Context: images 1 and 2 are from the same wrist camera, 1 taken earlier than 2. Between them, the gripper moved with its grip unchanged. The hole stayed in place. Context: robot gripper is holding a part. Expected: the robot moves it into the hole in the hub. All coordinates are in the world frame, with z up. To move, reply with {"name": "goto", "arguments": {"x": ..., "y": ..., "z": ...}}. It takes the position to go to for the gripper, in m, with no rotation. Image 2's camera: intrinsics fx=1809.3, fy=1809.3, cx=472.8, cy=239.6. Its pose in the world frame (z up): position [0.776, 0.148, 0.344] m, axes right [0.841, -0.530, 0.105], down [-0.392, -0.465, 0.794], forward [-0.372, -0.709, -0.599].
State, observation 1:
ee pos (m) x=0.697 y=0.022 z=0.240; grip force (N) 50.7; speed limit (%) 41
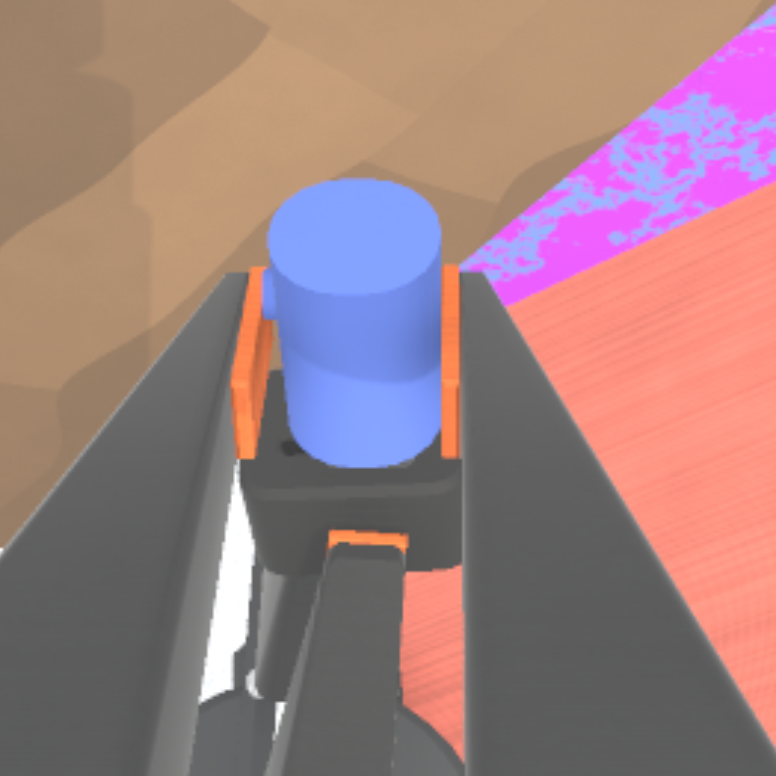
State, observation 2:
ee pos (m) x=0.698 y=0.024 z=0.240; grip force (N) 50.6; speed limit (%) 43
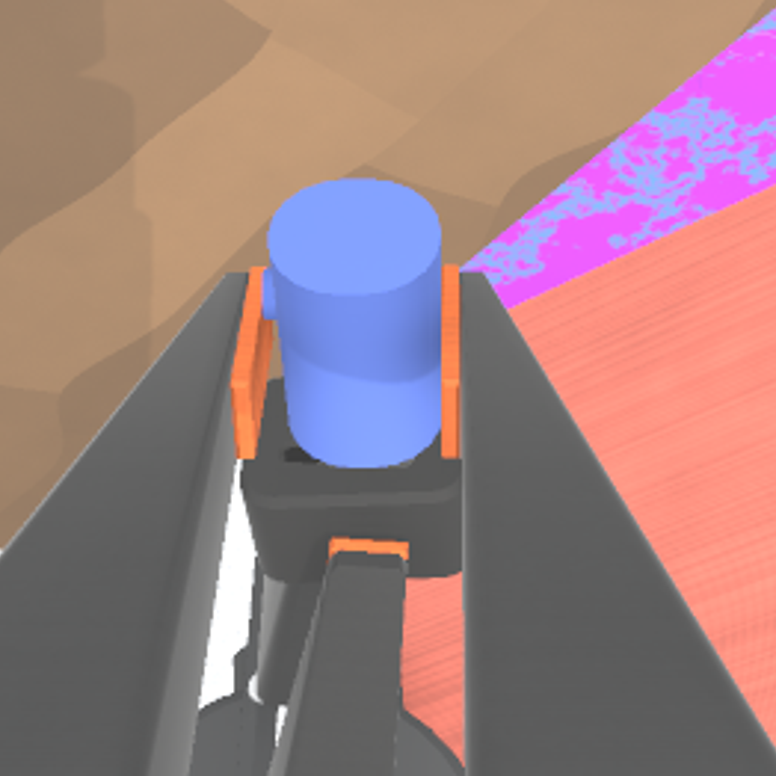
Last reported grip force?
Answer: 50.6 N
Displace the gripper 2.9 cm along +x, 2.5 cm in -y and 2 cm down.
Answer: {"name": "goto", "arguments": {"x": 0.727, "y": -0.001, "z": 0.220}}
